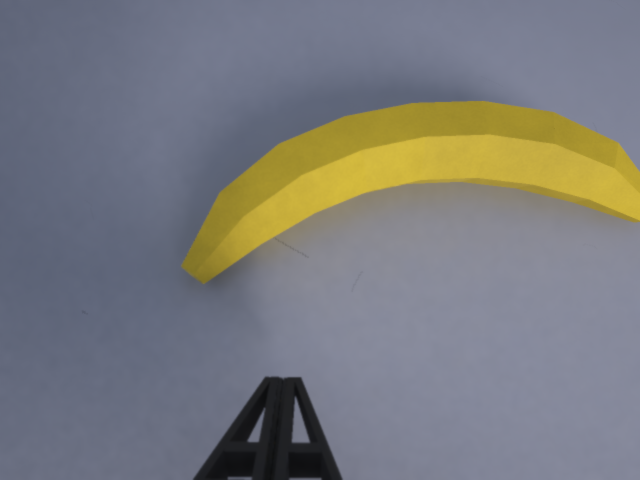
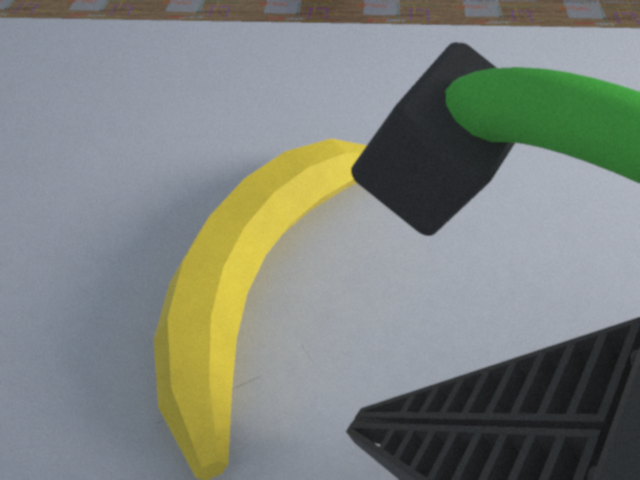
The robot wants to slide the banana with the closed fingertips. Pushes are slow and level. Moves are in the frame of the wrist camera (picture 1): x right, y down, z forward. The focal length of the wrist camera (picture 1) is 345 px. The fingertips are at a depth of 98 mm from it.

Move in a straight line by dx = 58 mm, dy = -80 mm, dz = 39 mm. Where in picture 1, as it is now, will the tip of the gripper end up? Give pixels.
(440, 140)

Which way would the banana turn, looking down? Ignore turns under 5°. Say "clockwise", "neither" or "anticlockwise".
neither
